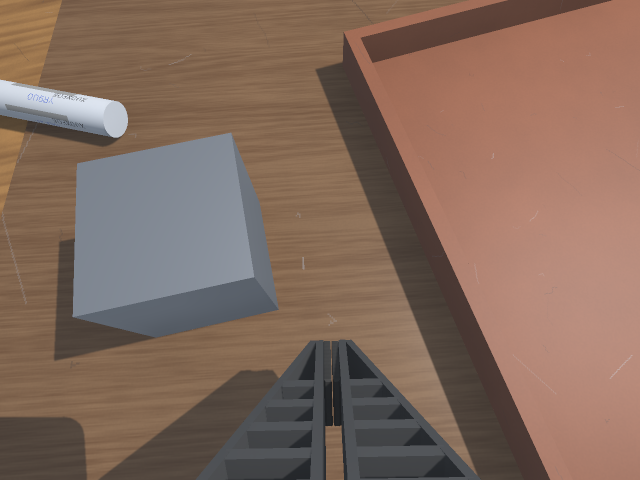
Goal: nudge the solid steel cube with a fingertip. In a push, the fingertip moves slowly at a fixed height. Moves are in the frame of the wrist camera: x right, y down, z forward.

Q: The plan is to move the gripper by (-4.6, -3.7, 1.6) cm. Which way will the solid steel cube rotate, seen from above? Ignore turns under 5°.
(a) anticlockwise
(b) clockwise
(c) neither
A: a

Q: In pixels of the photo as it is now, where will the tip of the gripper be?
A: (187, 232)

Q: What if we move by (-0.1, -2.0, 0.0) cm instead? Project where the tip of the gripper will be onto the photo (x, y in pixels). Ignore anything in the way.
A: (326, 291)

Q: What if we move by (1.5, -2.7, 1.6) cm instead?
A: (375, 261)

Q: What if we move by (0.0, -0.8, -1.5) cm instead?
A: (331, 349)

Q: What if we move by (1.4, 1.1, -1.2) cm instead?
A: (388, 423)

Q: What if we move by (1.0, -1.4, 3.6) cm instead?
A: (354, 292)
